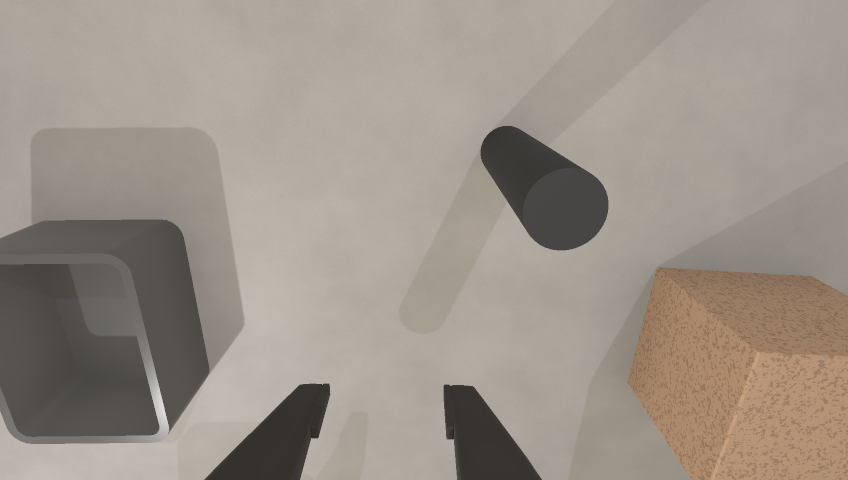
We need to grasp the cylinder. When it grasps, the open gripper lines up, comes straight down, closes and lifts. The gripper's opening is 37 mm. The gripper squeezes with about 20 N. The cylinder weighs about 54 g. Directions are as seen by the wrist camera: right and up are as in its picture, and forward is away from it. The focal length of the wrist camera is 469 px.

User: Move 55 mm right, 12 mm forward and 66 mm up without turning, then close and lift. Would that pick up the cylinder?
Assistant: Yes.

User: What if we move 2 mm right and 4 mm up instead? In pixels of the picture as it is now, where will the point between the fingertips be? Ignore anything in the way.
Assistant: [392, 376]
